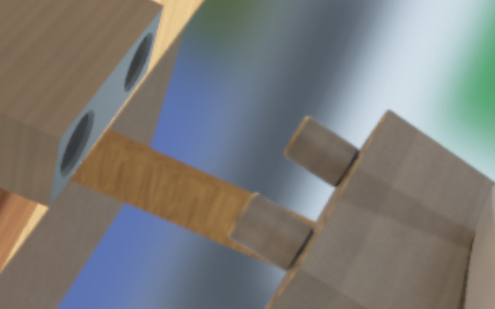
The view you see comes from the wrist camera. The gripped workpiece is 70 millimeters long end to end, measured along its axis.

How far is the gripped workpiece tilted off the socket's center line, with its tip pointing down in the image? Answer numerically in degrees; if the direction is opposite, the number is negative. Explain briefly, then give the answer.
Tip at [268, 171]
30 mm back along its center line: [430, 273]
If it were straight, that would be at [441, 251]
The difference has a component of 25.2 px down in the image
At about 6.01 px/mm, that's 25.2 / 6.01 = 4.2 mm
Its rear end leans asin(4.2 / 30) = 8° that way, so its tip points up in the image
Answer: -8
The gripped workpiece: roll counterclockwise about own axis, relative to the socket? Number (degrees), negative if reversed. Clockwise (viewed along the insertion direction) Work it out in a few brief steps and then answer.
Across its tip, its midline runs from [260, 186] to [277, 156]
Matched to the socket, that would run from [260, 186] to [278, 156]
So it's rolled about 1° counterclockwise
Answer: 1
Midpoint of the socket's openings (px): [109, 100]
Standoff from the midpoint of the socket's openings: 24.1 mm
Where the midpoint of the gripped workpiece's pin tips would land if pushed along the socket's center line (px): [110, 98]
